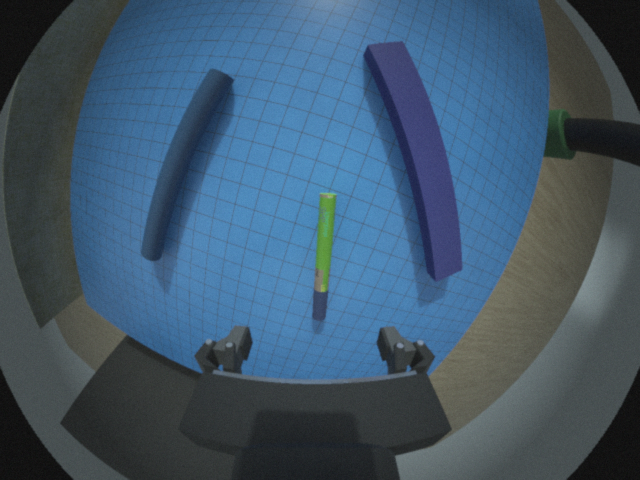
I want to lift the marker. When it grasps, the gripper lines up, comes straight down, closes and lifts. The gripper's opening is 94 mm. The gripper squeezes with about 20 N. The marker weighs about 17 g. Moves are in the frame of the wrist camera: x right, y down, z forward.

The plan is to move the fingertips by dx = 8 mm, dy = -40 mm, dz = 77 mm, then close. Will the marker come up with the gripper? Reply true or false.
true

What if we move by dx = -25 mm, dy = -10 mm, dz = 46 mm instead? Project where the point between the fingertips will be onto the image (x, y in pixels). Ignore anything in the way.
[288, 305]

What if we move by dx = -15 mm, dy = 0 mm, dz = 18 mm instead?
[296, 328]
